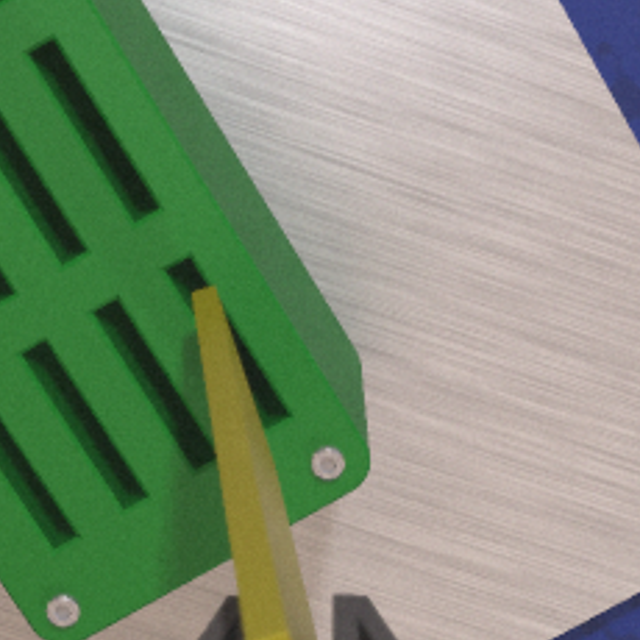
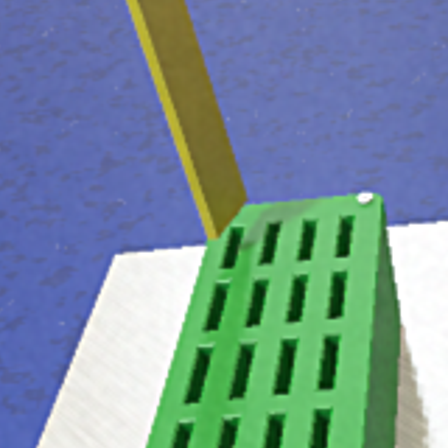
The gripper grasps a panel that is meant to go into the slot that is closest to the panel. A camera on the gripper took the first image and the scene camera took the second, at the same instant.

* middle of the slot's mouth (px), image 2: (232, 245)

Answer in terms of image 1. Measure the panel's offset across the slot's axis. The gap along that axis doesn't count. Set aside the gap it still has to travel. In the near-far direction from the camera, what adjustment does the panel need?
Move it nearer the camera.

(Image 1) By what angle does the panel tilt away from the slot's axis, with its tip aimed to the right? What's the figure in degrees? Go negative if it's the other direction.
-6

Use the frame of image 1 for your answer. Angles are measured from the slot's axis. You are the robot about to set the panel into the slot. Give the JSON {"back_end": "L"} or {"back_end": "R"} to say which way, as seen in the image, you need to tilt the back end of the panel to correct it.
{"back_end": "L"}

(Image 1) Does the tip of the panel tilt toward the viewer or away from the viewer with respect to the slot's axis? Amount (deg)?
away, 1 deg
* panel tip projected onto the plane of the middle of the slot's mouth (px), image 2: (234, 242)
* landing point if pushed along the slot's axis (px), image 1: (235, 360)
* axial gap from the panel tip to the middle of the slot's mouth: 7.5 mm

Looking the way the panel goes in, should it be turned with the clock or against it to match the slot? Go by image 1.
Against it
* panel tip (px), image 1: (233, 378)
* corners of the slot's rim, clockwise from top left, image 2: (232, 225), (244, 224), (233, 267), (220, 268)
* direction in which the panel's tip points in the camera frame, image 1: [-0.10, -0.23, 0.97]
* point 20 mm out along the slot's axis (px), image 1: (220, 394)
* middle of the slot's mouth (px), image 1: (228, 345)
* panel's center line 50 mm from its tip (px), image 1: (264, 528)
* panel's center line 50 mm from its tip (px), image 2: (175, 57)
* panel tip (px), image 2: (229, 219)
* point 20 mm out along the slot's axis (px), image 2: (218, 185)

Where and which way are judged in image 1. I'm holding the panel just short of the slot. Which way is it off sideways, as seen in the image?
Right.

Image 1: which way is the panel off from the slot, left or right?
right
